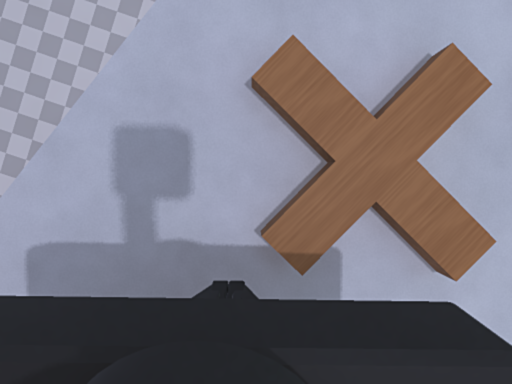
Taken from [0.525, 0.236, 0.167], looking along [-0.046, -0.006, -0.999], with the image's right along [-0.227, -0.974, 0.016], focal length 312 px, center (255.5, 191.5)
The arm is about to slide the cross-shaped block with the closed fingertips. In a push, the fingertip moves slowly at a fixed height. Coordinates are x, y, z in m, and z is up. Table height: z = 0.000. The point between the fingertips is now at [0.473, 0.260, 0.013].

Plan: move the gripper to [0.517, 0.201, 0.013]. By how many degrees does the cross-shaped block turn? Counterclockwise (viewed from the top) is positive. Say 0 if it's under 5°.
-8
